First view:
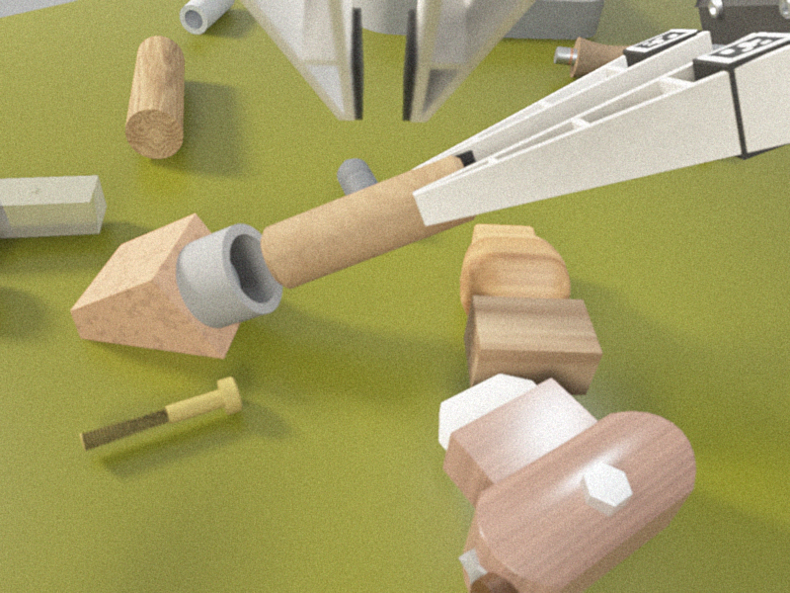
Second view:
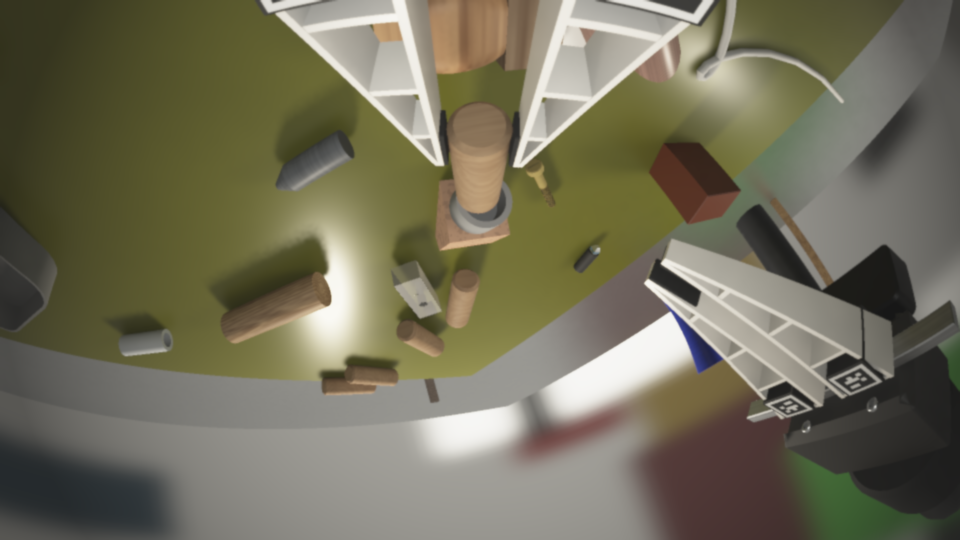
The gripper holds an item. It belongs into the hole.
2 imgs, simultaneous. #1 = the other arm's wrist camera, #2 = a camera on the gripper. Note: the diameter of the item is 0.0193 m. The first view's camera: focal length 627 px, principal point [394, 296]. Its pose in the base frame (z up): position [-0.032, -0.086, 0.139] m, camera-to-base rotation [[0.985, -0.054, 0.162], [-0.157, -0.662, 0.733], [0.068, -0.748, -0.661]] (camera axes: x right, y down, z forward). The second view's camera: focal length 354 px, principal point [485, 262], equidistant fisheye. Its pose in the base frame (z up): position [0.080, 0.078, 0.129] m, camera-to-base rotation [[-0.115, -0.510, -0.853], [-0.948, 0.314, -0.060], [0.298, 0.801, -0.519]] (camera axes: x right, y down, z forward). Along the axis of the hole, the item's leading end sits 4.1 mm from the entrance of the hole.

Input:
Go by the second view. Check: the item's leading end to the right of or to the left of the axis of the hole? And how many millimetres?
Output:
4.4 mm left

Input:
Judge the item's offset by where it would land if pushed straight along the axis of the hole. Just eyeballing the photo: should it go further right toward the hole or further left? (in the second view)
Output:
It should go further right.

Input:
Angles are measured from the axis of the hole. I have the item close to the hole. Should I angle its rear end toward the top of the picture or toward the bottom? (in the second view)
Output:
Bottom

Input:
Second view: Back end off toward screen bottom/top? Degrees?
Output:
Toward screen top, 4°

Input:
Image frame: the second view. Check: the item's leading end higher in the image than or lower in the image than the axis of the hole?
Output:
Higher

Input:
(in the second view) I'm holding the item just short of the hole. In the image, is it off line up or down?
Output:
up

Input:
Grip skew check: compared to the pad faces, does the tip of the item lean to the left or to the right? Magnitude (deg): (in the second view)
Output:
0 degrees

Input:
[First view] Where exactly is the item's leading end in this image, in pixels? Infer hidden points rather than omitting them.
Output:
[273, 260]

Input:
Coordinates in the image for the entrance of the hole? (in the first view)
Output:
[254, 268]

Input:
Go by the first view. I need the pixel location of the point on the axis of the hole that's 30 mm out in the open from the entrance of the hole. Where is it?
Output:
[342, 236]

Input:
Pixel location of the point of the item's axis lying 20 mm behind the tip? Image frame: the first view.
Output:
[335, 236]

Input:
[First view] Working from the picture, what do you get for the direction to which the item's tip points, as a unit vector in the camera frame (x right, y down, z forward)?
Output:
[-0.93, 0.34, 0.13]

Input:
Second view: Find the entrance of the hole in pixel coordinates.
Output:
[484, 199]

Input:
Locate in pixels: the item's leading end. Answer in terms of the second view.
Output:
[477, 194]

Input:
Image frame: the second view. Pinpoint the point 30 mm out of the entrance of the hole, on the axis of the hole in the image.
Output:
[507, 180]

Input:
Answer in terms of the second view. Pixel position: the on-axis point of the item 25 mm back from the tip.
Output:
[478, 172]

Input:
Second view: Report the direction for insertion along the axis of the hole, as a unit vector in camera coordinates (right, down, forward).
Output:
[-0.29, 0.08, 0.95]

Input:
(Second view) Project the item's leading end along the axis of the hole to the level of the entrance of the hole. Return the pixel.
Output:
[475, 196]

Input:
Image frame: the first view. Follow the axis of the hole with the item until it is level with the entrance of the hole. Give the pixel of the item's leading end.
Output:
[261, 264]
